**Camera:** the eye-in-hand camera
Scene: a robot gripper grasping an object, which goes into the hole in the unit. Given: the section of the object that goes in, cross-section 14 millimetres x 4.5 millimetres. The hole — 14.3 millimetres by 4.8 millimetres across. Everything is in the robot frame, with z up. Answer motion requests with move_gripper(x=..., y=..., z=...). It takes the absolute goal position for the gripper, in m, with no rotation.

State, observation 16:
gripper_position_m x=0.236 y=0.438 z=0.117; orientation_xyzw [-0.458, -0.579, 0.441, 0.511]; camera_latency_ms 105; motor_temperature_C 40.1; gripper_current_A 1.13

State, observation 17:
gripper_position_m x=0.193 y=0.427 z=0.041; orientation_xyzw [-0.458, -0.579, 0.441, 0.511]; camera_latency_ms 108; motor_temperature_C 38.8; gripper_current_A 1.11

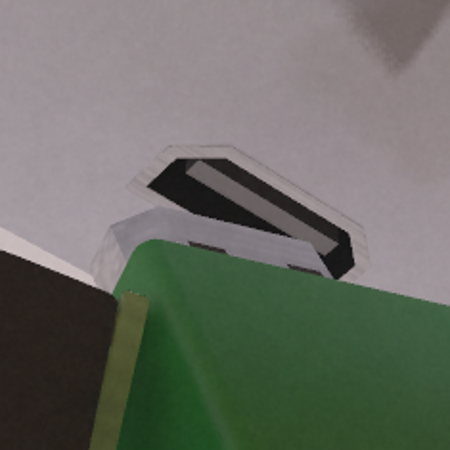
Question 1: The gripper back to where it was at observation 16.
move_gripper(x=0.236, y=0.438, z=0.117)
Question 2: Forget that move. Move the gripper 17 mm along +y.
move_gripper(x=0.193, y=0.444, z=0.041)
